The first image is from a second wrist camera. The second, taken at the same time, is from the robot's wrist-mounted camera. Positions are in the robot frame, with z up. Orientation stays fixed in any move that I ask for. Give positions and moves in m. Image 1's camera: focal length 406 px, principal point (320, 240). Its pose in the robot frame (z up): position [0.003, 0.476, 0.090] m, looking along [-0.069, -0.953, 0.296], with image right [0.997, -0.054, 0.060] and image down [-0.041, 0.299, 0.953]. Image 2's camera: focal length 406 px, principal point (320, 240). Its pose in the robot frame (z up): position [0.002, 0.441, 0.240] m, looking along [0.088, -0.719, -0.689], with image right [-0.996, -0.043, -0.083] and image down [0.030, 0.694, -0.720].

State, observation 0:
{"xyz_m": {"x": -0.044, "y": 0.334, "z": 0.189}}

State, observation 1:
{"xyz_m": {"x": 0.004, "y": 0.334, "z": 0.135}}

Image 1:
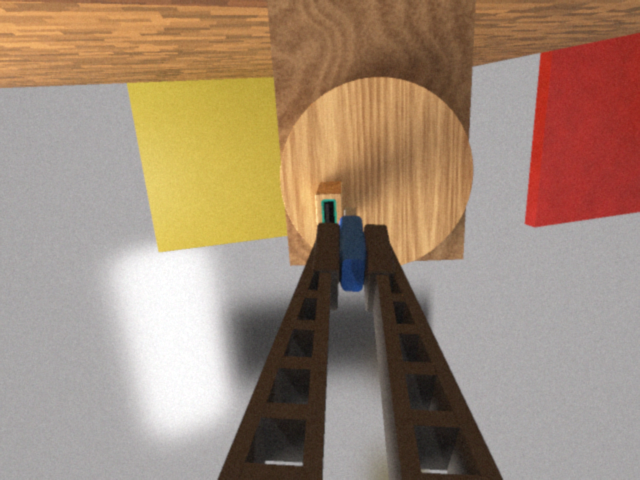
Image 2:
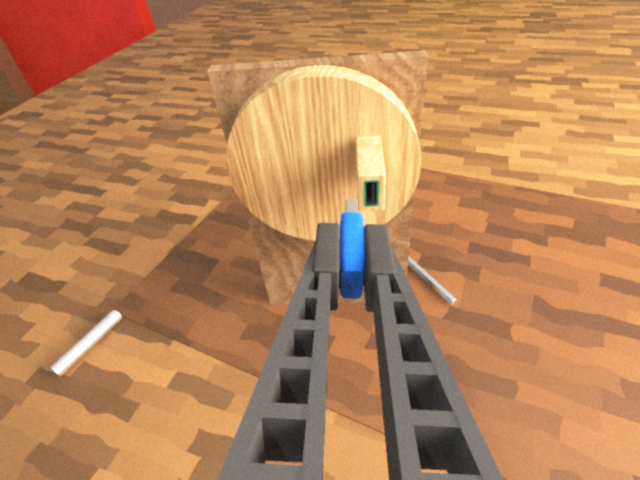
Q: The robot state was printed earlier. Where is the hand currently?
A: {"x": 0.004, "y": 0.334, "z": 0.135}
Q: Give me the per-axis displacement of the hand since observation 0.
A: {"x": 0.048, "y": 0.000, "z": -0.054}
